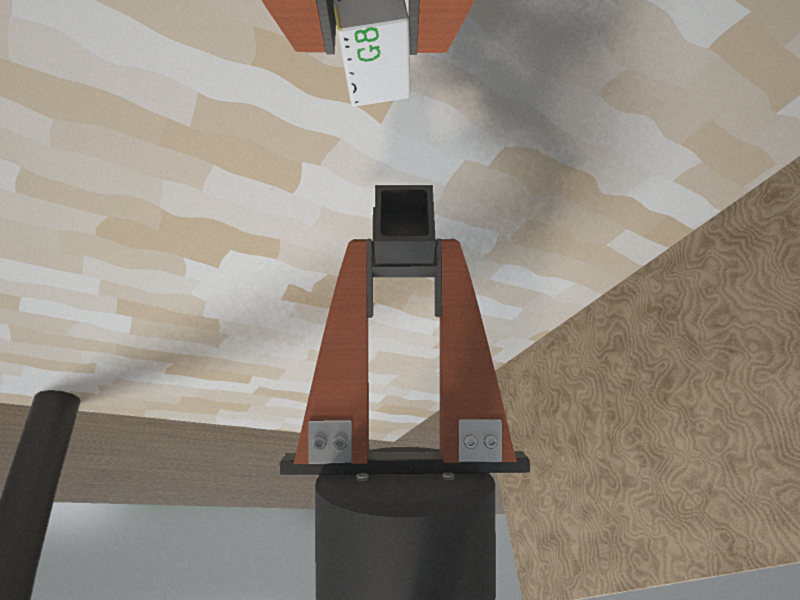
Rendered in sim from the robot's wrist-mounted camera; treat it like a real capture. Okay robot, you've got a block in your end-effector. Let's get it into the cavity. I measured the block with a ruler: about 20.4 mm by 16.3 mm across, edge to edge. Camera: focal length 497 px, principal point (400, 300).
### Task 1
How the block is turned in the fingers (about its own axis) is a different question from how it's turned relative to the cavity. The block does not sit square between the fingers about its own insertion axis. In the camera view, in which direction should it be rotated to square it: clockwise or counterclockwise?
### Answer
Clockwise

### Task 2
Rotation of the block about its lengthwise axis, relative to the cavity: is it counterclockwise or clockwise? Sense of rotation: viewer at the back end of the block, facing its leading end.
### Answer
counterclockwise

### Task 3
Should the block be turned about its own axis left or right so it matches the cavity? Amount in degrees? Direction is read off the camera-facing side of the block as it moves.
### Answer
8 degrees left

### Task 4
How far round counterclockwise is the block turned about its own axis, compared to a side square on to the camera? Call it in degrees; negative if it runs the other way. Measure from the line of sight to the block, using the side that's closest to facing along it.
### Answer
3

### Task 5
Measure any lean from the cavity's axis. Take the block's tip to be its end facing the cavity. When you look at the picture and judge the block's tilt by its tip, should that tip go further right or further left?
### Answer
The tip should go further left.

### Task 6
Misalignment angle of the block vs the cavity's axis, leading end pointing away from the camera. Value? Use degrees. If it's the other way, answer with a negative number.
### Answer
8
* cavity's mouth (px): (404, 212)
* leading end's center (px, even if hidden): (376, 74)
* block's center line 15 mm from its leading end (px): (371, 28)
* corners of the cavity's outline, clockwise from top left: (380, 189), (427, 189), (429, 236), (380, 236)
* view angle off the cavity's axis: 38 degrees
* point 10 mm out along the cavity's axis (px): (404, 195)
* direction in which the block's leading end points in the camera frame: [0.04, 0.34, 0.94]
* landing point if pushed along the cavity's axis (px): (381, 213)
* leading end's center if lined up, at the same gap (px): (408, 73)
